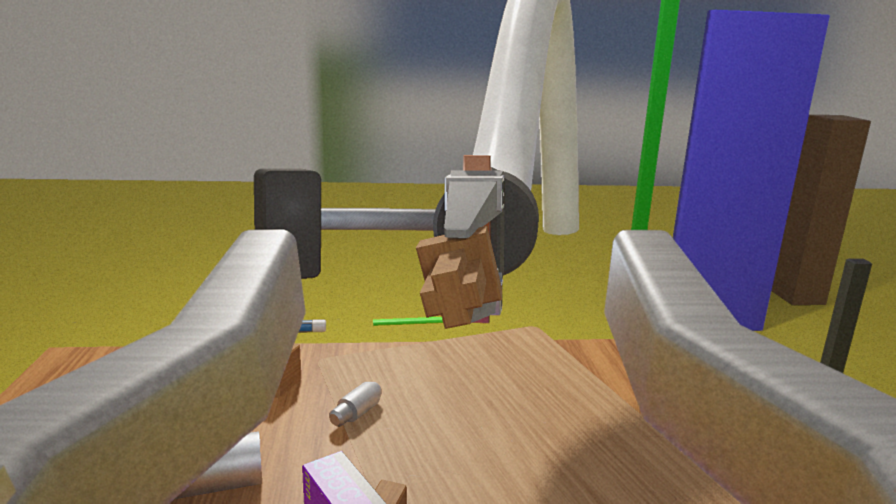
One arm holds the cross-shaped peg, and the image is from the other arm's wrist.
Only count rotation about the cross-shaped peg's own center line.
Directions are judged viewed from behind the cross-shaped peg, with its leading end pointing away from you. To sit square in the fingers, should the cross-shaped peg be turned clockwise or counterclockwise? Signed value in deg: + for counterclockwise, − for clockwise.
14
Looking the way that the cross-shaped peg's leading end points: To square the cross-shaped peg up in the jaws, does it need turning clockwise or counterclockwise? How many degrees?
counterclockwise, 14 degrees
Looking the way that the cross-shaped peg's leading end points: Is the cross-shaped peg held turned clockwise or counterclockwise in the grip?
clockwise
